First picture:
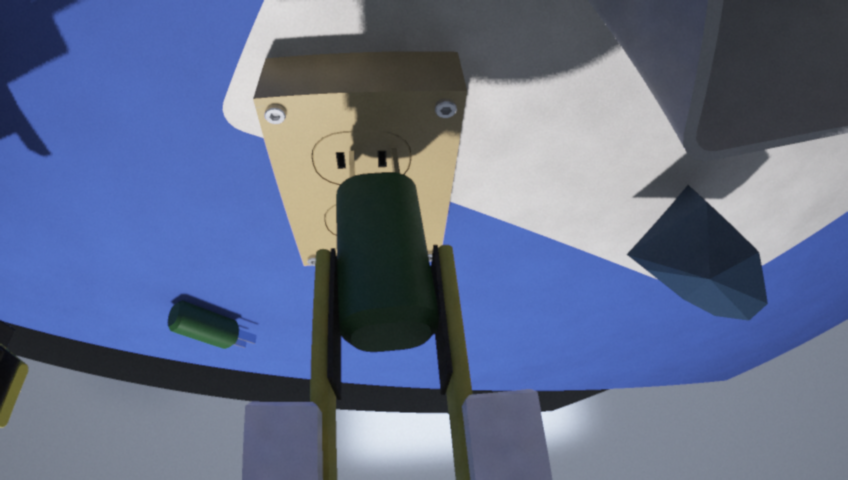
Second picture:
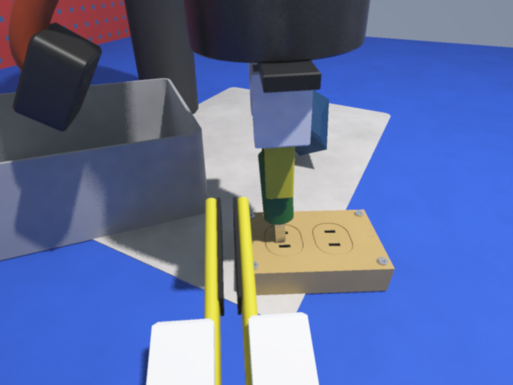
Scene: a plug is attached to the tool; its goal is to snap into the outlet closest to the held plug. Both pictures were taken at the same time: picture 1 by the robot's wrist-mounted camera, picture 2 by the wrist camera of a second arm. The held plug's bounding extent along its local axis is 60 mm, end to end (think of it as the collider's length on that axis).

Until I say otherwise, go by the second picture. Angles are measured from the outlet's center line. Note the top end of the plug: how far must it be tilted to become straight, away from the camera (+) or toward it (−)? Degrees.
-2°
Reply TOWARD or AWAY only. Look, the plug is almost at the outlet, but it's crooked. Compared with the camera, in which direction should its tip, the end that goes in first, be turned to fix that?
AWAY
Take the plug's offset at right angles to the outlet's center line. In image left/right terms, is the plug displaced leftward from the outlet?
Yes
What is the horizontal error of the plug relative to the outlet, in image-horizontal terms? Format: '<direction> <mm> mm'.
left 2.6 mm
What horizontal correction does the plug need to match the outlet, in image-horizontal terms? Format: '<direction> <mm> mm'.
right 2.6 mm
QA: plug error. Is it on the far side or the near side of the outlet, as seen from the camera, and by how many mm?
Far side, 3.2 mm
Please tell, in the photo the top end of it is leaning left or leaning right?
left
